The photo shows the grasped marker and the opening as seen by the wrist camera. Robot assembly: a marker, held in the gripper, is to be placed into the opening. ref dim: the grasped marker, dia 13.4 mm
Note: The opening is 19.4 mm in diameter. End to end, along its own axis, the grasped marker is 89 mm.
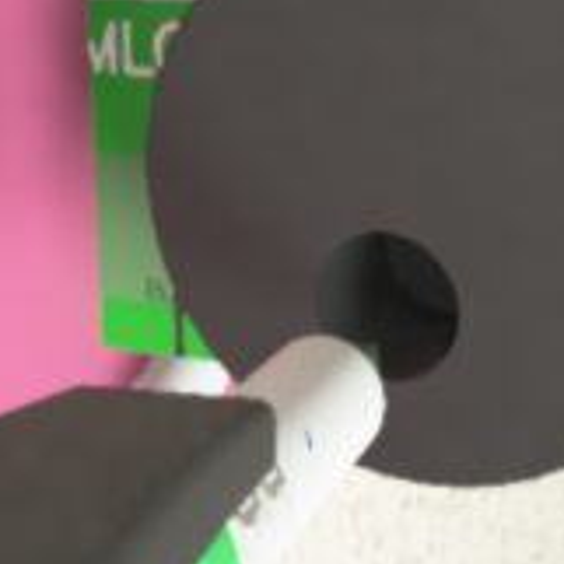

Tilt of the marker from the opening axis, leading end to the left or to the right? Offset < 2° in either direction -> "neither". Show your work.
Leading end at (371, 347)
30 mm back along its center line: (314, 406)
If it were straight, that would be at (281, 436)
The difference has a component of 31.6 px to the right
At about 8.8 px/mm, that's 31.6 / 8.8 = 3.6 mm
Its rear end leans asin(3.6 / 30) = 7° that way, so its leading end points to the left
Answer: Left
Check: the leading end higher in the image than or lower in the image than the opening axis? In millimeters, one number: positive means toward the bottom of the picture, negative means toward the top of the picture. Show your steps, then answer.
Leading end at (371, 347), opening at (386, 306)
Gap along the axis ≈ 7.1 mm
Pushed straight in, it lands at (389, 329)
Its miss has a component of 22.5 px toward the bottom of the picture
Scale that way ≈ 7.66 px/mm
Offset = 22.5 / 7.66 = 2.9 mm
Answer: 2.9
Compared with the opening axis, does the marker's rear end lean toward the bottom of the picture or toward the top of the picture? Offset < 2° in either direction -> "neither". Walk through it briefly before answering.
Leading end at (371, 347)
30 mm back along its center line: (314, 406)
If it were straight, that would be at (281, 436)
The difference has a component of 33.8 px toward the top of the picture
At about 9.03 px/mm, that's 33.8 / 9.03 = 3.7 mm
Its rear end leans asin(3.7 / 30) = 7° that way, so its leading end points toward the bottom of the picture
Answer: Up
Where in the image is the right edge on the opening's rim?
(459, 317)
